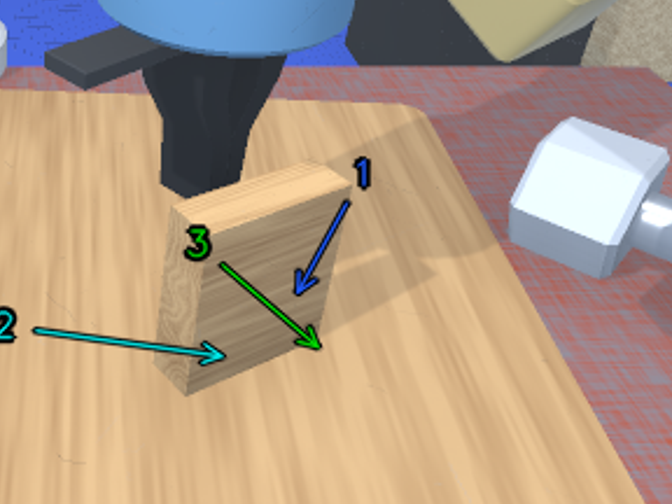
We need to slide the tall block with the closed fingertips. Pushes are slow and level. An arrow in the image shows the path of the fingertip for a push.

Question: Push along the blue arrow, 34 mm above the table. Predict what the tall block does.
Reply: It slides, and turns clockwise by about 20° (seen from above).
